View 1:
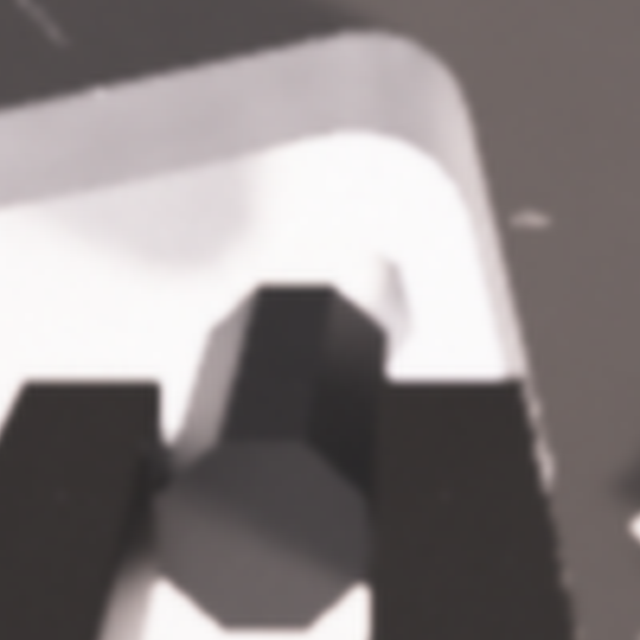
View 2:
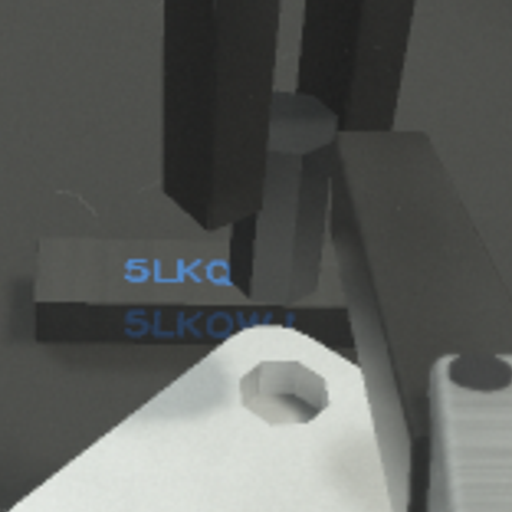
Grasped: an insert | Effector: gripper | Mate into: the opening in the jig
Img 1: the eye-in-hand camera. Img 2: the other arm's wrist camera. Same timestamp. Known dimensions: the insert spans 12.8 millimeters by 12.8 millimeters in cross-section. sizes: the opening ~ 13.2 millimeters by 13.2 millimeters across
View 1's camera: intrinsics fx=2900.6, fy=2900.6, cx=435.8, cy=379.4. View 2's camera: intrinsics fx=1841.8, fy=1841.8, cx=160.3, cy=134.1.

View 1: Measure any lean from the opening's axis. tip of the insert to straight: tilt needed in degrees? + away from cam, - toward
+2°
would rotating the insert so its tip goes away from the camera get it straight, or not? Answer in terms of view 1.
yes
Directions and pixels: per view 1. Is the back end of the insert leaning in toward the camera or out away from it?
away
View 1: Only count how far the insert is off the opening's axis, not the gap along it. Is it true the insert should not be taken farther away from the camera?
No
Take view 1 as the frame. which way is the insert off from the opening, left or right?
left
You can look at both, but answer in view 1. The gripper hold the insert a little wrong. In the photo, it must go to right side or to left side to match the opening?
Right side
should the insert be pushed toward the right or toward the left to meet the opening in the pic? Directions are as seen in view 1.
toward the right
